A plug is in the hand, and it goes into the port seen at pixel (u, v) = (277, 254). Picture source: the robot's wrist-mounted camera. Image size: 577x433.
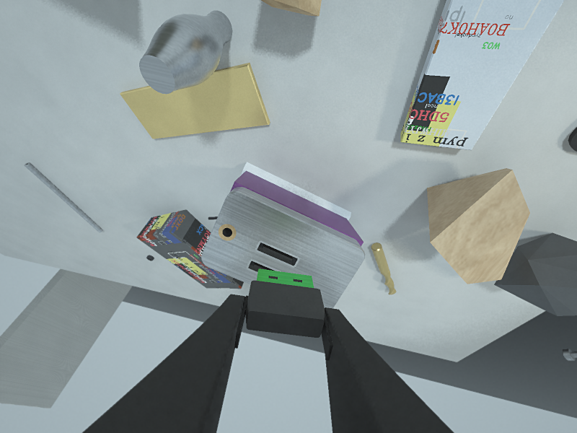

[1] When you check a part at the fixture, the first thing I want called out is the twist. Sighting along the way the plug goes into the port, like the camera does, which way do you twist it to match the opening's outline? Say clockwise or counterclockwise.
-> clockwise
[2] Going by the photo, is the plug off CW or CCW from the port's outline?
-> It's off 17° CCW.
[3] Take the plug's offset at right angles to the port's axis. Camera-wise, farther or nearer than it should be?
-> Nearer
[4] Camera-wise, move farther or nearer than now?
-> Farther
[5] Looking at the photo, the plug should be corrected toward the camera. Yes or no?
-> No
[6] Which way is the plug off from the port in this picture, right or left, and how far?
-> Right, 3.9 mm
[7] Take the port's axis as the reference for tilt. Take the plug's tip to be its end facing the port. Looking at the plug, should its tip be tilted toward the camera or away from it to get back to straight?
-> away
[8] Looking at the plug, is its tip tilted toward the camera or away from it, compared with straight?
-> toward
